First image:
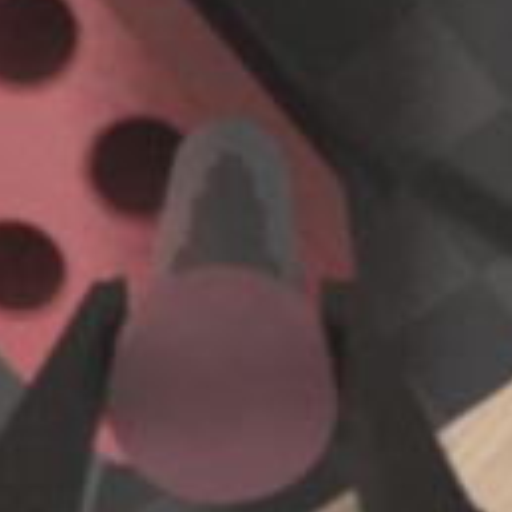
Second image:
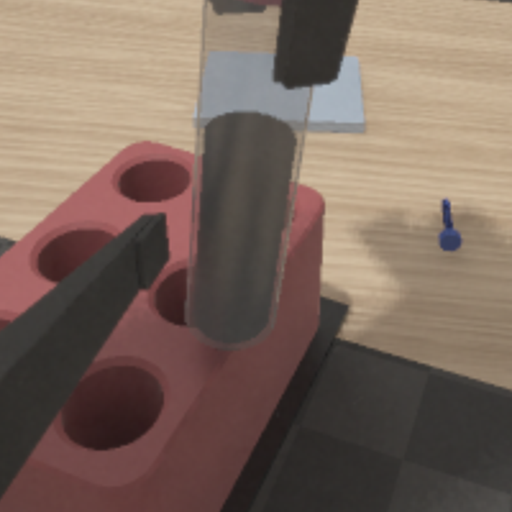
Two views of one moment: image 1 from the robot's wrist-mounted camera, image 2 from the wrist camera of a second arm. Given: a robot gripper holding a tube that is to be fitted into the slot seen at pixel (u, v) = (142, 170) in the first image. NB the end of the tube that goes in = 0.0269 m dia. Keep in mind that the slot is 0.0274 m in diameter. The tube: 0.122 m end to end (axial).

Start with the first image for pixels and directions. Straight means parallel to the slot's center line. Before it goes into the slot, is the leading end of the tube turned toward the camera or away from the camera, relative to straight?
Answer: away
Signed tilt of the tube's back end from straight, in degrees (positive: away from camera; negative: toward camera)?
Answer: -7°
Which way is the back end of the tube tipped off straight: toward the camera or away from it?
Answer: The back end is tipped toward the camera.
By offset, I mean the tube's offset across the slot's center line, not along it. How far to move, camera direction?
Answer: 7 mm away from the camera.
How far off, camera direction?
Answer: 7 mm too close to the camera.
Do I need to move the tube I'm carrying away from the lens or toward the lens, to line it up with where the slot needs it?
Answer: I need to move it away from the lens.
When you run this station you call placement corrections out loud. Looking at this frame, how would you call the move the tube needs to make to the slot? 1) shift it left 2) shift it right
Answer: 1
